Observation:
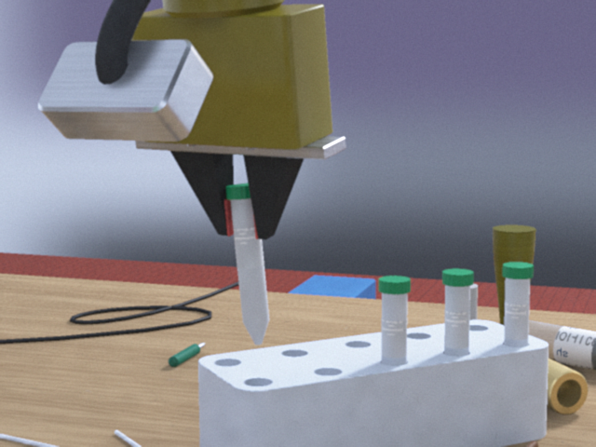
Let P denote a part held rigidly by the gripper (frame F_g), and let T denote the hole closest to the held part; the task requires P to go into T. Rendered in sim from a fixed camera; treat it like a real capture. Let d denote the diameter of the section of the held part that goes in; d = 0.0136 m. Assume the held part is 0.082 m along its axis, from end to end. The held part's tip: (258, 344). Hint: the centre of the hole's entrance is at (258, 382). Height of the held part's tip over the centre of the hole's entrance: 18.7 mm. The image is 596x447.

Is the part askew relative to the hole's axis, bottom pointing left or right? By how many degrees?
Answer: right, 5°
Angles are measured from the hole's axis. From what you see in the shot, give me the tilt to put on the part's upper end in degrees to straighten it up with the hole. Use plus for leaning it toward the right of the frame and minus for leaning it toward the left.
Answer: 5°
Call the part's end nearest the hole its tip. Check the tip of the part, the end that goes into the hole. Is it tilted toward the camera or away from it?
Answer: Toward the camera
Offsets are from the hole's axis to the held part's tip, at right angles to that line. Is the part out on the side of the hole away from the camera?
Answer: Yes
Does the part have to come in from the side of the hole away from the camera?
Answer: Yes
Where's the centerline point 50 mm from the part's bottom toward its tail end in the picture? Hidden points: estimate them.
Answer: (248, 247)
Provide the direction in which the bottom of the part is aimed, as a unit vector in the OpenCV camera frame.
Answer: [0.09, 0.99, 0.12]
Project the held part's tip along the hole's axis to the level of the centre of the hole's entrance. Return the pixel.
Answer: (258, 379)
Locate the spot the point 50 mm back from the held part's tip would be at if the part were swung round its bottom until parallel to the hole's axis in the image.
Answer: (257, 248)
